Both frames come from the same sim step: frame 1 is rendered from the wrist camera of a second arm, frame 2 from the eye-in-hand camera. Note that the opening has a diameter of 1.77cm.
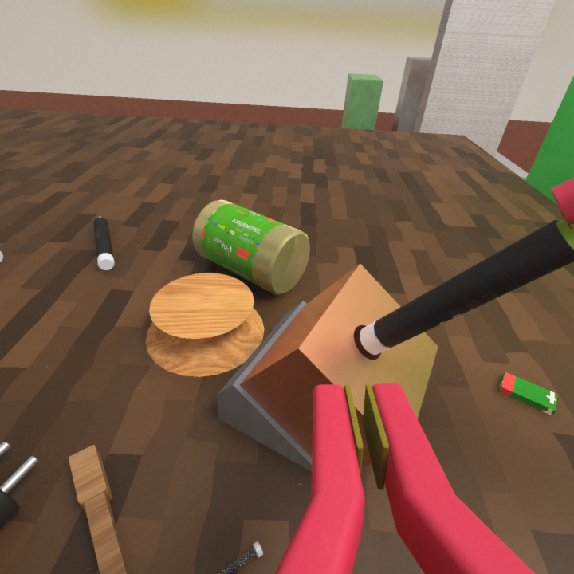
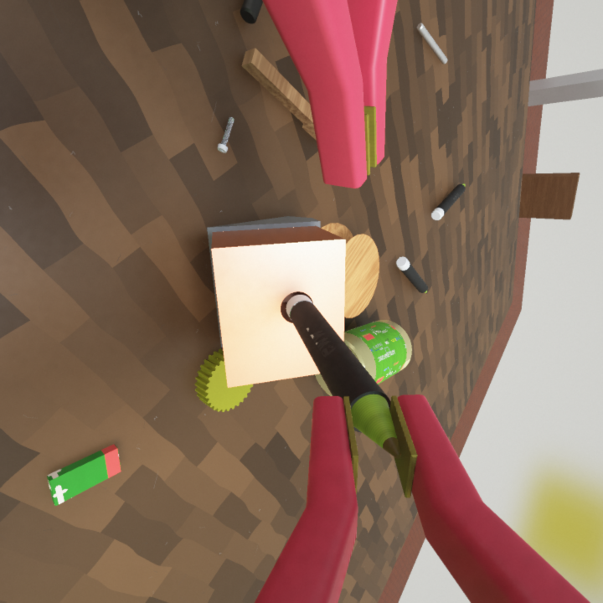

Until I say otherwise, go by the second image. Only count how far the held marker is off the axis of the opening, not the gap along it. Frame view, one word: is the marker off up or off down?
up
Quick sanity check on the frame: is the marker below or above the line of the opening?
Above
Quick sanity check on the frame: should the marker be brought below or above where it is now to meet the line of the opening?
Below
